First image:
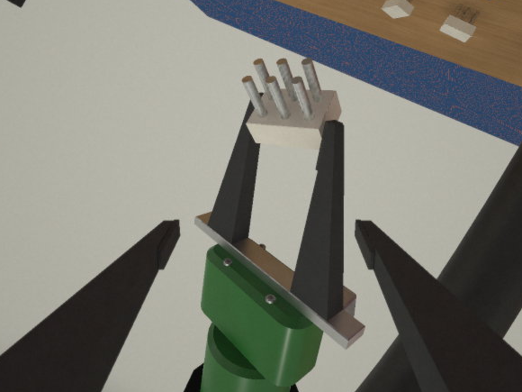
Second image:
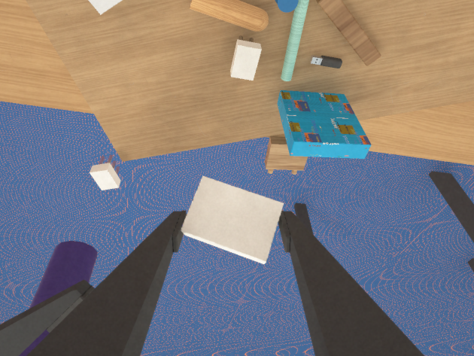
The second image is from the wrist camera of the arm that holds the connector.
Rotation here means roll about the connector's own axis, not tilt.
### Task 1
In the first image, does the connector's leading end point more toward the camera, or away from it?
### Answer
toward

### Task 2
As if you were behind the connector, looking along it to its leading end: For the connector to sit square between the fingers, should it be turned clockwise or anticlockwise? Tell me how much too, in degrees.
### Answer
19° anticlockwise

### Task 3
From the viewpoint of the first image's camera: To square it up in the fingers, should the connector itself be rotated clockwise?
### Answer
yes
